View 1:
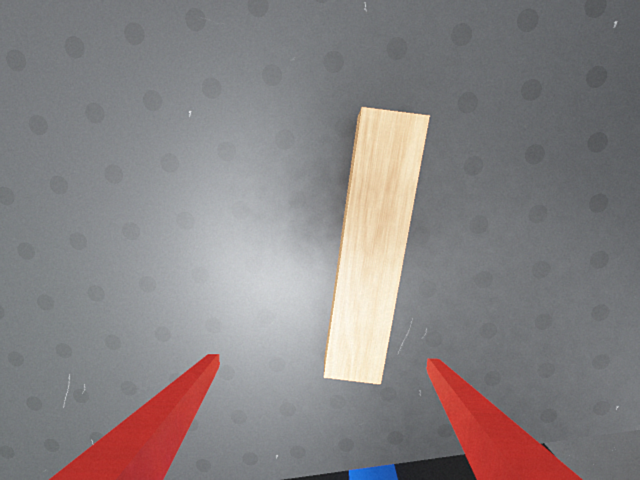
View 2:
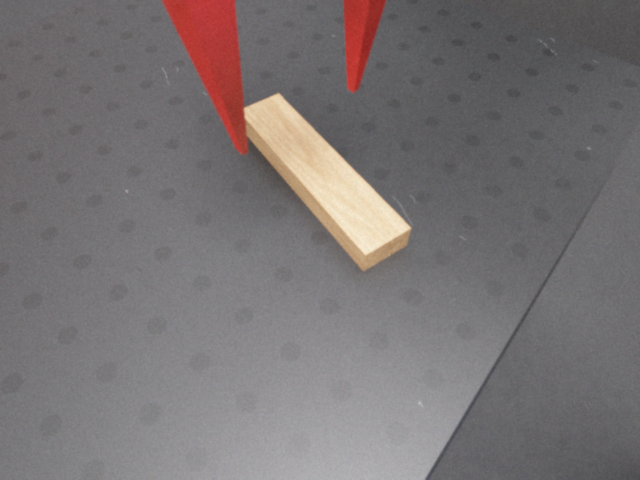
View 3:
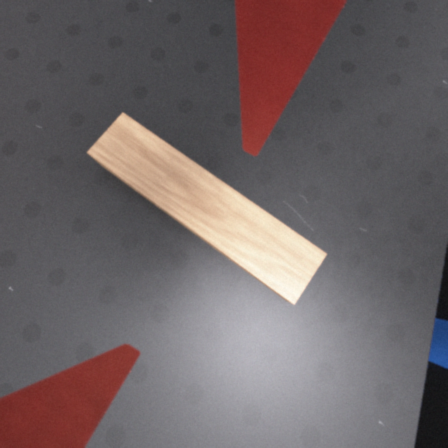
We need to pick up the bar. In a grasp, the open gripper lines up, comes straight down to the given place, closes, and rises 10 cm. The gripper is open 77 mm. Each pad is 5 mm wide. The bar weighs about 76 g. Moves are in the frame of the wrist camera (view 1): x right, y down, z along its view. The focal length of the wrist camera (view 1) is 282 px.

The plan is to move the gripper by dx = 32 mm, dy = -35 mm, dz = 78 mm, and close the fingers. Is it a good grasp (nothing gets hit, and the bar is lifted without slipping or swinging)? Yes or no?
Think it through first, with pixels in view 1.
Open fingertips: (311, 254) and (431, 256)
Their height above the table: 9 mm
Way in: clear.
The fingers overlap it by 11 mm from their tips.
Width at the pads: 38 mm
Once gripped, the pads press on it about 5° from head-on.
Weight: about 76 g
Center of mass: (369, 254), 1 mm horizontally from the middle of where it's gripped
The pads can hold that.
Answer: Yes
